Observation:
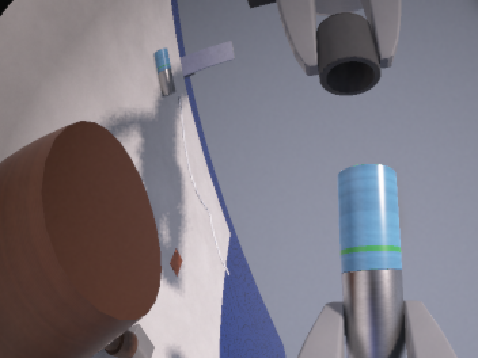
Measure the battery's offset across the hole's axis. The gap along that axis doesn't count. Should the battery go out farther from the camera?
Yes
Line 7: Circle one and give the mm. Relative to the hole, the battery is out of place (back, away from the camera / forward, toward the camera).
Forward, toward the camera, 14.9 mm
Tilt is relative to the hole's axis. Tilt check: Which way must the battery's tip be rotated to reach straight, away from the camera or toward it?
The tip must be rotated 4.5° away from the camera.
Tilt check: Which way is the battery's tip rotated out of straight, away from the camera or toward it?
The tip is rotated 4.5° toward the camera.
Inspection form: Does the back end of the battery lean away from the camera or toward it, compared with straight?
The back end leans 4.5° away from the camera.
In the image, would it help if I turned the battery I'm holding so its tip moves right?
No
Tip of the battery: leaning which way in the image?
Right
